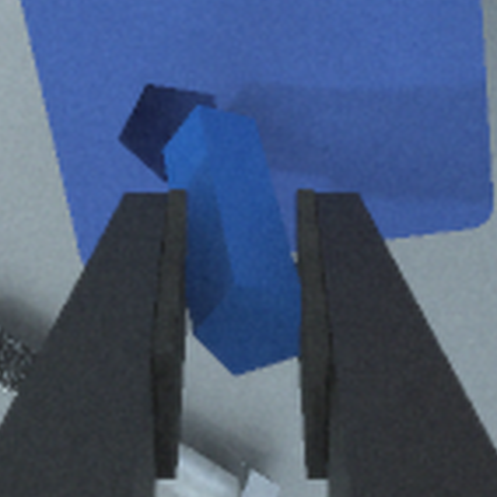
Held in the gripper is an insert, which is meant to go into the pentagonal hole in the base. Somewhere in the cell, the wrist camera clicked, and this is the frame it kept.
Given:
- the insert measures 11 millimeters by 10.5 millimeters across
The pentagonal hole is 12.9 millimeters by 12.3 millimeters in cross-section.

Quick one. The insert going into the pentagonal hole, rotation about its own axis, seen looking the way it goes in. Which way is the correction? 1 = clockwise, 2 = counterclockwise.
2
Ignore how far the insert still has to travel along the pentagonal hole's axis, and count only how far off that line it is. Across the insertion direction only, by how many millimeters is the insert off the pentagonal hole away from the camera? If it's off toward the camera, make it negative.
-1.3 mm
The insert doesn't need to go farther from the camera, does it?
Yes, it does.
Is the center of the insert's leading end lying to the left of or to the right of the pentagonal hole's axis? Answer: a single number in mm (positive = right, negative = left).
+4.8
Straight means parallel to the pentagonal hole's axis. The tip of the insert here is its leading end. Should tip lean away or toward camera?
away
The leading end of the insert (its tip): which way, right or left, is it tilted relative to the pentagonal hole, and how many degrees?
Left, 8°
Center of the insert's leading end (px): (213, 146)
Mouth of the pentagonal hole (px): (173, 132)
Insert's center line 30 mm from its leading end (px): (247, 301)
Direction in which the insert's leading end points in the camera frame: [-0.13, -0.58, 0.80]
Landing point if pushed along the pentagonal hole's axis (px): (214, 125)
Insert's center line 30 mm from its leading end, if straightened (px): (208, 274)
